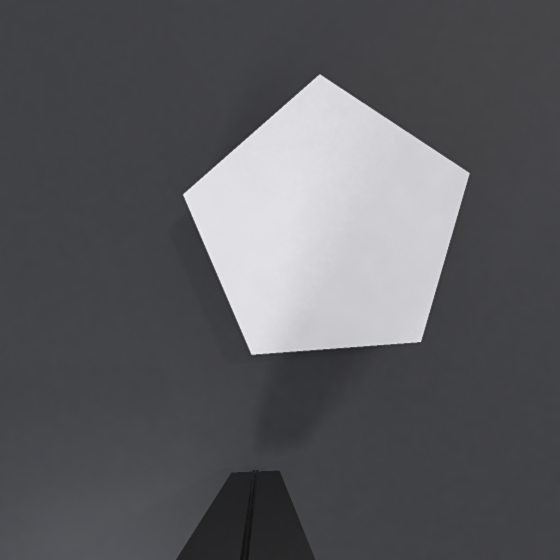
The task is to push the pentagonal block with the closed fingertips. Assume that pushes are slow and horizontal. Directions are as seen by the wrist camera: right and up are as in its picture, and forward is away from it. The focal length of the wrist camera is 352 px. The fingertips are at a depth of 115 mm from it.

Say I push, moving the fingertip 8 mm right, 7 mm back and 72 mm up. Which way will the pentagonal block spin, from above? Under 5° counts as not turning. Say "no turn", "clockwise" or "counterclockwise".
clockwise
